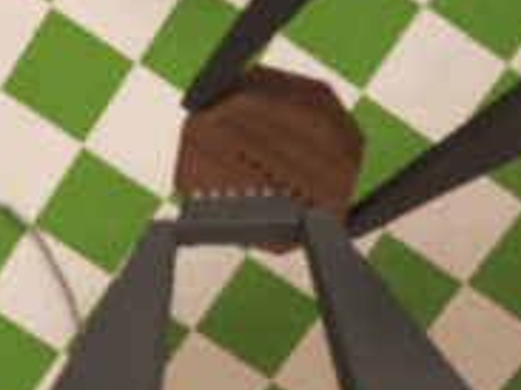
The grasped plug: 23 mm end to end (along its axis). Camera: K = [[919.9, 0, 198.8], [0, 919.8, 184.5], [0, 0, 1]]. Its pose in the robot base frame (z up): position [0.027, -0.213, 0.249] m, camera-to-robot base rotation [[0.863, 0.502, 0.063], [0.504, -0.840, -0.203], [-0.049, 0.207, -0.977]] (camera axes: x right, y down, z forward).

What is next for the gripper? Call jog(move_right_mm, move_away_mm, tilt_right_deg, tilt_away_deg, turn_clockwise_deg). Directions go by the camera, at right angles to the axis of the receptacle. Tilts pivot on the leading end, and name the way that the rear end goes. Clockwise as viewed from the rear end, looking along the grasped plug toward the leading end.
jog(5.6, 0.3, -6, 18, 38)

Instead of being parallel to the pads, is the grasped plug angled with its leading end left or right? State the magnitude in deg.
Right, 3°

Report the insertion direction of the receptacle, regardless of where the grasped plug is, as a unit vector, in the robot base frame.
[0.00, 0.43, -0.90]

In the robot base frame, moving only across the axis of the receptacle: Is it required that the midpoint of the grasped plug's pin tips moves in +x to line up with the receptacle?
Yes

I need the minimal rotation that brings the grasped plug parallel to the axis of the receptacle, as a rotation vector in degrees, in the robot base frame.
[19, -2, -1]
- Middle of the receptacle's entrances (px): (275, 180)
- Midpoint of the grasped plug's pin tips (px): (241, 192)
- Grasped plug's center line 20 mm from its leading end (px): (238, 228)
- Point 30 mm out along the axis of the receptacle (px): (243, 269)
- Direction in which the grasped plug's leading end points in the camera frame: [0.07, -0.31, 0.95]
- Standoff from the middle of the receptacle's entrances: 8.6 mm
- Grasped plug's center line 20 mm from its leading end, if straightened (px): (217, 252)
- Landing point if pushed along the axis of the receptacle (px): (250, 169)
